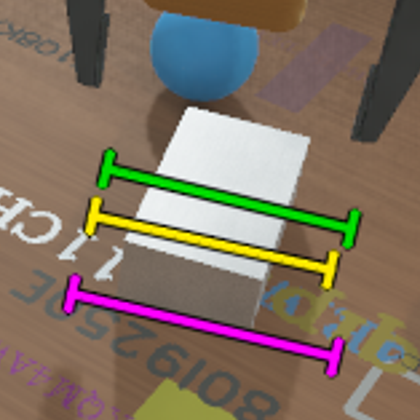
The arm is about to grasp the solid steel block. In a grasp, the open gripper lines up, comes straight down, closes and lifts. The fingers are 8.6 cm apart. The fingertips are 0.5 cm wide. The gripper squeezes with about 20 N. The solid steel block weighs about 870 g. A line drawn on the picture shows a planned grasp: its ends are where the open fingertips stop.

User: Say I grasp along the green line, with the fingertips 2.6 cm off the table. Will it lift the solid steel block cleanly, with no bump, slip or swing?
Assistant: Yes
